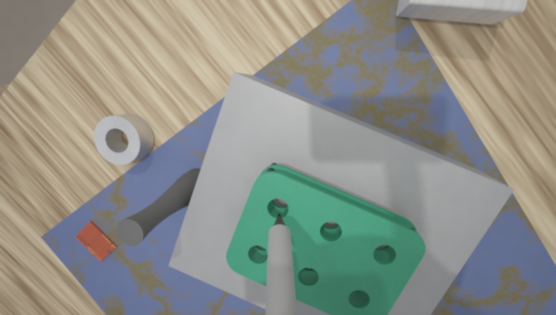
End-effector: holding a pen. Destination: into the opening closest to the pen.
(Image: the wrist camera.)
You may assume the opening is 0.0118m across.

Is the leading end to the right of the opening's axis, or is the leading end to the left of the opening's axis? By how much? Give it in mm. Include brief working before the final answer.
Leading end at [279, 214], opening at [277, 208]
Gap along the axis ≈ 0.3 mm
Pushed straight in, it lands at [279, 214]
Its miss has a component of 3.4 px to the right
Scale that way ≈ 1.83 px/mm
Offset = 3.4 / 1.83 = 1.9 mm
Answer: right, 1.9 mm

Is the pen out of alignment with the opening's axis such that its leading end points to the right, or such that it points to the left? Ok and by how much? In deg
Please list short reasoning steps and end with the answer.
Leading end at [279, 214]
50 mm back along its center line: [280, 279]
If it were straight, that would be at [259, 266]
The difference has a component of 23.8 px to the right
At about 2.57 px/mm, that's 23.8 / 2.57 = 9.3 mm
Its rear end leans asin(9.3 / 50) = 11° that way, so its leading end points to the left
Answer: left, 11°

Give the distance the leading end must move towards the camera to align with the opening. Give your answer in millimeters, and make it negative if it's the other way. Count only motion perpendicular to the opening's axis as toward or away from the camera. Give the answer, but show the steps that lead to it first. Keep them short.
Leading end at [279, 214], opening at [277, 208]
Gap along the axis ≈ 0.3 mm
Pushed straight in, it lands at [279, 214]
Its miss has a component of 4.7 px further from the camera
Scale that way ≈ 1.69 px/mm
Offset = 4.7 / 1.69 = 2.8 mm
Answer: 2.8

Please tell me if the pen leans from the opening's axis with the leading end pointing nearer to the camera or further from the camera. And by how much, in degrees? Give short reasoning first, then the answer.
Leading end at [279, 214]
50 mm back along its center line: [280, 279]
If it were straight, that would be at [259, 266]
The difference has a component of 5.5 px further from the camera
At about 2.22 px/mm, that's 5.5 / 2.22 = 2.5 mm
Its rear end leans asin(2.5 / 50) = 3° that way, so its leading end points nearer to the camera
Answer: nearer, 3°

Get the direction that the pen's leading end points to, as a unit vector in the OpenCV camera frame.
[-0.02, -0.35, 0.94]
